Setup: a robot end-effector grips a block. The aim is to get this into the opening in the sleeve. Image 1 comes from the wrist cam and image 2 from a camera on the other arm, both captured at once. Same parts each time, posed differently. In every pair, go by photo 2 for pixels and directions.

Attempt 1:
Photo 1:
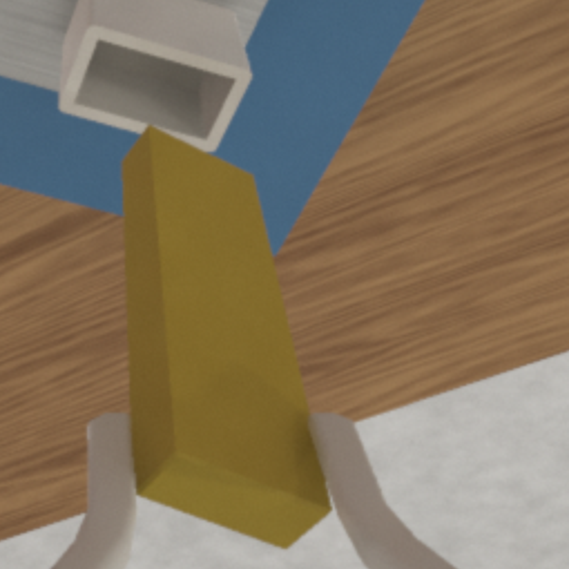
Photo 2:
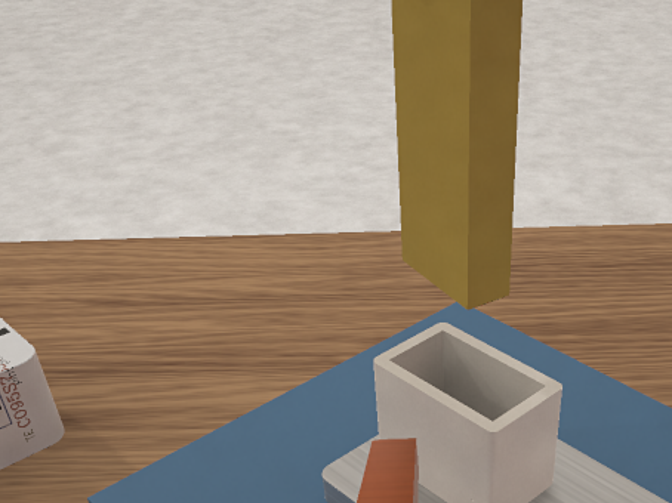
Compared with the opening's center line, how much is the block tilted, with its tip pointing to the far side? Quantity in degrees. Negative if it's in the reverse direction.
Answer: 0.0
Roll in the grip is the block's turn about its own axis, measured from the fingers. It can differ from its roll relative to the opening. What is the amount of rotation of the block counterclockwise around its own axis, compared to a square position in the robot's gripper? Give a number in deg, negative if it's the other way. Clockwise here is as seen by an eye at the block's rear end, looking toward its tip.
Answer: -29.4
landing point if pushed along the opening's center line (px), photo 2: (454, 351)
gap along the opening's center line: 19.9 mm

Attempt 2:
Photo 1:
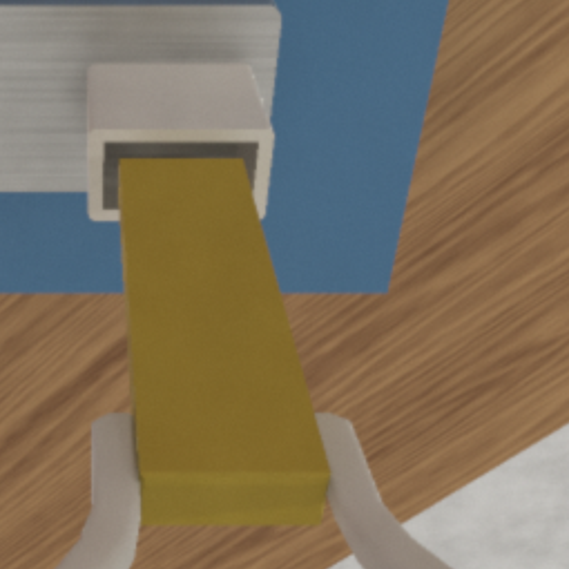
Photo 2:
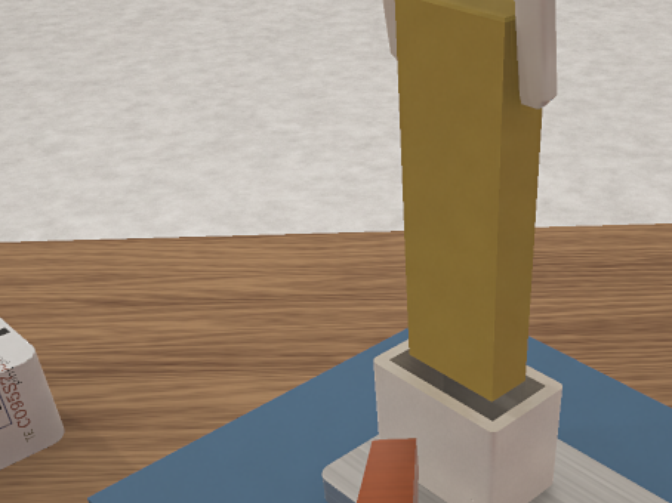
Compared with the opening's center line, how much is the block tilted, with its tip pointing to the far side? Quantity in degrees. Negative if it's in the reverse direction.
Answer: 0.0
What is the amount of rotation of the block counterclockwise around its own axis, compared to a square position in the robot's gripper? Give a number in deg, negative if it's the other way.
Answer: 0.0
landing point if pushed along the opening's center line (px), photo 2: (466, 372)
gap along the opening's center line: 1.1 mm

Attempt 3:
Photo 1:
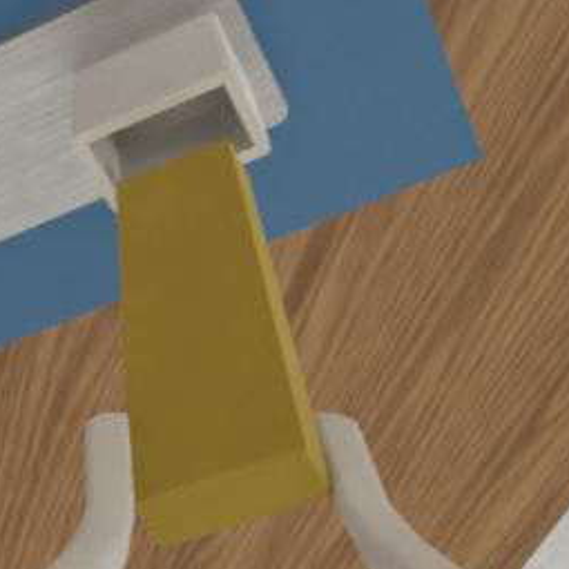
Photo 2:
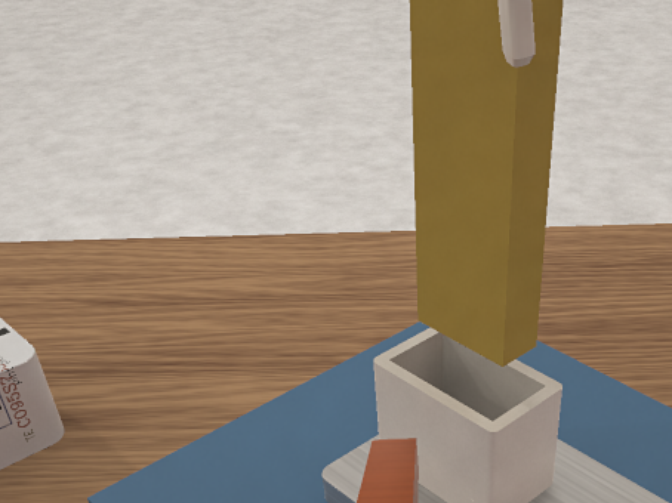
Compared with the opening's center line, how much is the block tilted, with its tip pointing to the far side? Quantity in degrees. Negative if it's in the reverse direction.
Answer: 0.3
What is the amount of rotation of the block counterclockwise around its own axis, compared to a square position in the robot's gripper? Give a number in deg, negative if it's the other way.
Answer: 27.4
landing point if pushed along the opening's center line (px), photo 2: (475, 366)
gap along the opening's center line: 8.9 mm
